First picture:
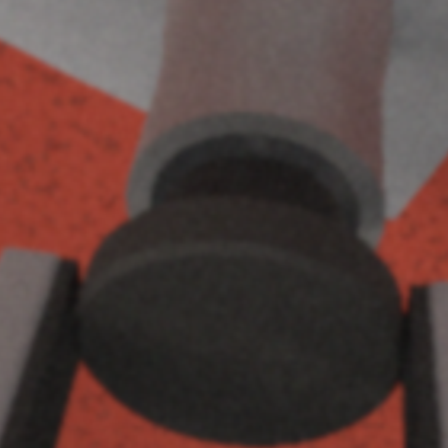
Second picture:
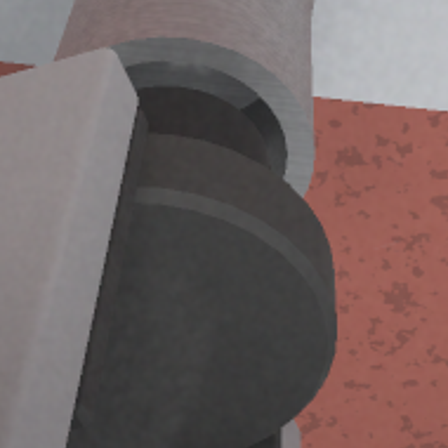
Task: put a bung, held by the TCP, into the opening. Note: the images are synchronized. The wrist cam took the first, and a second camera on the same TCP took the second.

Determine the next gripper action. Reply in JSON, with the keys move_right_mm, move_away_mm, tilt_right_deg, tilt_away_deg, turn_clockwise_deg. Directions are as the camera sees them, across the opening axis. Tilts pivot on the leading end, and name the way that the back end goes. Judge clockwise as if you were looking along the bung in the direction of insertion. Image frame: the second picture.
{"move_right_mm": 0.0, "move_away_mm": 0.0, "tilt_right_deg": 0, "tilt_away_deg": 0, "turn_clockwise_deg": 0}
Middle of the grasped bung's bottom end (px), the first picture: (253, 224)
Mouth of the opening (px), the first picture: (254, 215)
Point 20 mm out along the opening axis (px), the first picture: (240, 323)
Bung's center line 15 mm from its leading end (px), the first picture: (243, 305)
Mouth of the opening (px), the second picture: (172, 155)
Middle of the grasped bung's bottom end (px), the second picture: (170, 166)
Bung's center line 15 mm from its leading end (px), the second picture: (155, 266)
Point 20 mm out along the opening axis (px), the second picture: (151, 289)
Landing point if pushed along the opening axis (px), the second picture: (172, 155)
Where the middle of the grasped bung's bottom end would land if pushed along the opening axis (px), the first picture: (254, 215)
